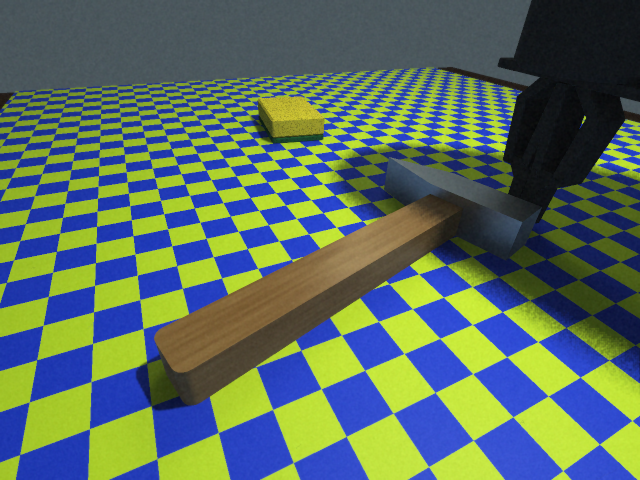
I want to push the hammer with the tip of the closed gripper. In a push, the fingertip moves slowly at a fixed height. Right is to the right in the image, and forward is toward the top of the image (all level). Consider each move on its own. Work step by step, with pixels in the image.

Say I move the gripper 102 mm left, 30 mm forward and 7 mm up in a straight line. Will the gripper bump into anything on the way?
Path of the gripper's tip: [520, 218] to [383, 188]
Height above the table: 6 mm to 12 mm
After 18 mm, a finger hits the hammer at [506, 193].
Answer: Yes

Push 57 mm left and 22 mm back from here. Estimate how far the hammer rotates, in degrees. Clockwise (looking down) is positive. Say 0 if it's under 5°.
Center of mass: [450, 211]
Path: [520, 218] to [455, 231]
Looking along the push, its line passes 13 mm left of the center of mass.
Pushing on the left turns it clockwise.
Answer: 30

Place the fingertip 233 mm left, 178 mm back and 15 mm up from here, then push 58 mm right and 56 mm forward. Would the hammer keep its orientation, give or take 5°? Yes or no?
Center of mass: [450, 211]
Path: [69, 448] to [271, 319]
The line of the push goes through the center of mass.
That leaves almost no lever to turn it.
Answer: Yes

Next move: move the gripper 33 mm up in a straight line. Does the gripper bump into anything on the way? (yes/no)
Path of the gripper's tip: [520, 218] to [536, 178]
Height above the table: 6 mm to 38 mm
Nothing is in the way.
Answer: no

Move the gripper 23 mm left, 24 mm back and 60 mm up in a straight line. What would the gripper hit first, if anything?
Path of the gripper's tip: [520, 218] to [536, 154]
Height above the table: 6 mm to 65 mm
After 21 mm, a finger hits the hammer at [528, 201].
Answer: The hammer
